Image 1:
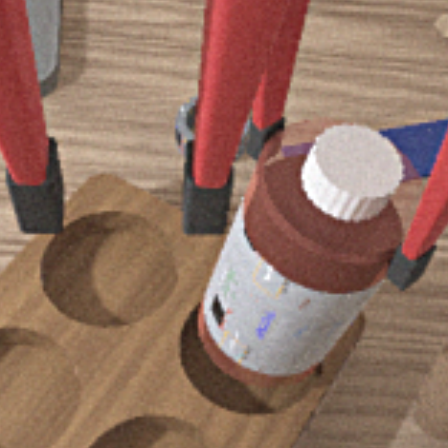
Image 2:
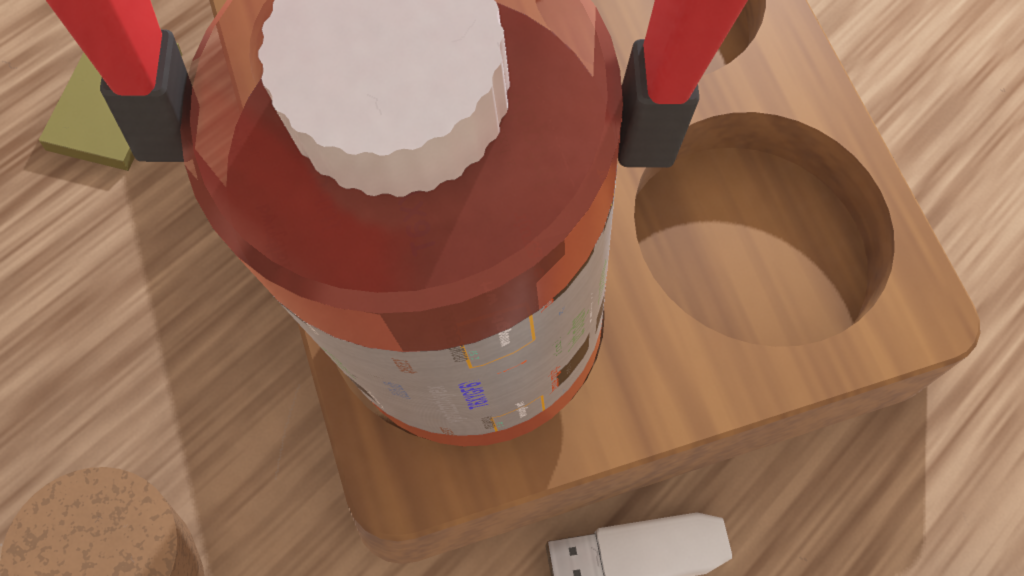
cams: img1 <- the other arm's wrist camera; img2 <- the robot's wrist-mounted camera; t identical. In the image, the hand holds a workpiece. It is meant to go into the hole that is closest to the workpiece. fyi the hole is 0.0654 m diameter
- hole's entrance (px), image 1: (252,347)
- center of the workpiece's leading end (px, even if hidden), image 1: (261,329)
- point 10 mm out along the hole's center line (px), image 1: (254,336)
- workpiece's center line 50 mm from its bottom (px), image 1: (295,271)
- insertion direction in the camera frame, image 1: [-0.03, 0.48, 0.88]
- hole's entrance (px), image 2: (466,308)
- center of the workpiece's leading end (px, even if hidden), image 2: (472,319)
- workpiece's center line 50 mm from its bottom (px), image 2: (447,242)
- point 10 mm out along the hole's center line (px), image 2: (467,291)
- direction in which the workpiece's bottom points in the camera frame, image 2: [0.06, 0.31, 0.95]
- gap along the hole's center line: 0.81 cm
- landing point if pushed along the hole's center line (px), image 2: (471,332)
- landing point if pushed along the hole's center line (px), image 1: (260,337)
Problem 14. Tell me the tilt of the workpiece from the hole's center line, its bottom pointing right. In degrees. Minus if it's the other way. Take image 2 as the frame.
7
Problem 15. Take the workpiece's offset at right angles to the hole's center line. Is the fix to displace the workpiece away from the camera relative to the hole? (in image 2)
Yes
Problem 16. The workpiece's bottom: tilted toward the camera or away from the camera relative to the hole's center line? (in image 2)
away
